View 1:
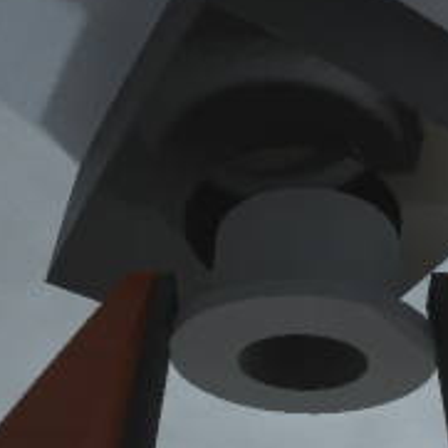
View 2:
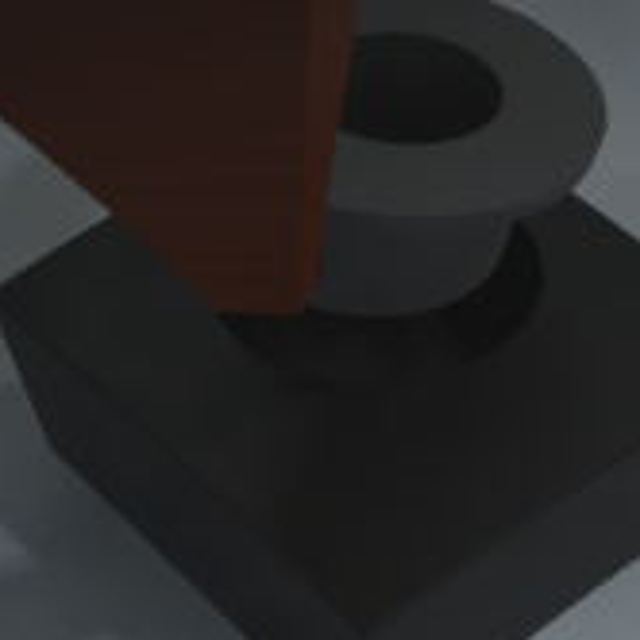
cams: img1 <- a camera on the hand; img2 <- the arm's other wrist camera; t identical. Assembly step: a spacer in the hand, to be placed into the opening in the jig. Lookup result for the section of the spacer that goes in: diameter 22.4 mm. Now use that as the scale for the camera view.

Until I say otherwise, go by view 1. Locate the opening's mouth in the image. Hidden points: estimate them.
[292, 230]

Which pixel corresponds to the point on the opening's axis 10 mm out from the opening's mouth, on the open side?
[291, 291]

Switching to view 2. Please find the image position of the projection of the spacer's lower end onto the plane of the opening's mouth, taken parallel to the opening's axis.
[371, 251]

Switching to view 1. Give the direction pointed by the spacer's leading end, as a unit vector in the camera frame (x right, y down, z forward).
[0.03, -0.85, 0.53]

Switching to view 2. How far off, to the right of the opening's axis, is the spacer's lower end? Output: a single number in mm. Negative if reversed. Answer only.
-0.6

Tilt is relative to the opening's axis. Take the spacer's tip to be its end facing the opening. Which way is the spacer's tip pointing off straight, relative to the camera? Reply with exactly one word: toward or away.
away

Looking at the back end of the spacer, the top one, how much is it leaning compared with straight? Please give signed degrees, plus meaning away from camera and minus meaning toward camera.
-4°

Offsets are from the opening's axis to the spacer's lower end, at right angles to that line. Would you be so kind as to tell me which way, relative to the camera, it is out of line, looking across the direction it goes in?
Away from the camera

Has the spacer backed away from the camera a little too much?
Yes

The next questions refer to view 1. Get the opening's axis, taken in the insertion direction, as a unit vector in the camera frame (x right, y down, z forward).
[0.00, -0.77, 0.64]

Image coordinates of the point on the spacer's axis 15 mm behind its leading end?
[303, 354]

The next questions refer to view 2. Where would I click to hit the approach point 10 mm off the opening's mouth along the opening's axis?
[380, 184]

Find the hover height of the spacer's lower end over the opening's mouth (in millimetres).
3.7 mm

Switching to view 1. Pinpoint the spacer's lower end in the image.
[307, 245]

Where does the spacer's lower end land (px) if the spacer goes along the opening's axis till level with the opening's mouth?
[307, 223]

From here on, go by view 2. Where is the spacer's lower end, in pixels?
[371, 222]

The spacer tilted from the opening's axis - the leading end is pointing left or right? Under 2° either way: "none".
Left

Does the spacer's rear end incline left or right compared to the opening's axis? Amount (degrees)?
Right, 6°

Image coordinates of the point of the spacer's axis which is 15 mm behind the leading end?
[399, 97]

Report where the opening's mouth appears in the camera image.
[377, 267]

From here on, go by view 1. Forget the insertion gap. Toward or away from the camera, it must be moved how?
Away from the camera

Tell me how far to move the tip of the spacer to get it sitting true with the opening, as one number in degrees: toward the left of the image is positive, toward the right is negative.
2°

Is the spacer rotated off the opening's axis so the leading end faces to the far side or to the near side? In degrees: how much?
Near side, 7°

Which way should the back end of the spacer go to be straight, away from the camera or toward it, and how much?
Toward the camera, 7 degrees.
